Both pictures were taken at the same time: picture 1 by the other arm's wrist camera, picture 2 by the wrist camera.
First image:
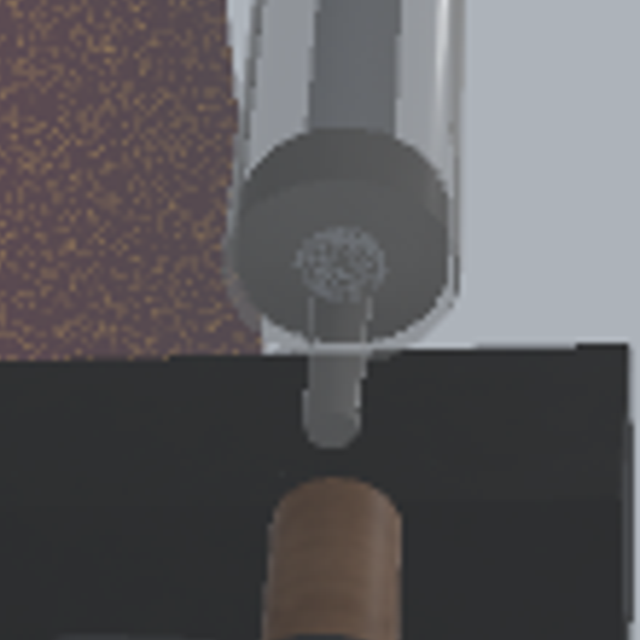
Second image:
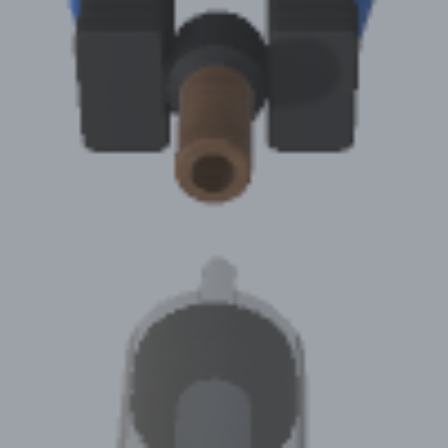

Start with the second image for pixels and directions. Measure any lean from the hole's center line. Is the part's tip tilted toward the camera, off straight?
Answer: No.
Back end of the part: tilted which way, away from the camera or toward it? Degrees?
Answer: Toward the camera, 5°
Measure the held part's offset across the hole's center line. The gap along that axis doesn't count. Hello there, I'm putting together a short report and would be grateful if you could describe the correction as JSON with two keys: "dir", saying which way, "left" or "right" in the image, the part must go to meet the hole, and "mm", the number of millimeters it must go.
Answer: {"dir": "left", "mm": 1.0}
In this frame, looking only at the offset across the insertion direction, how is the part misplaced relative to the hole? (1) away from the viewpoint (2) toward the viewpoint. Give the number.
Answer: 1
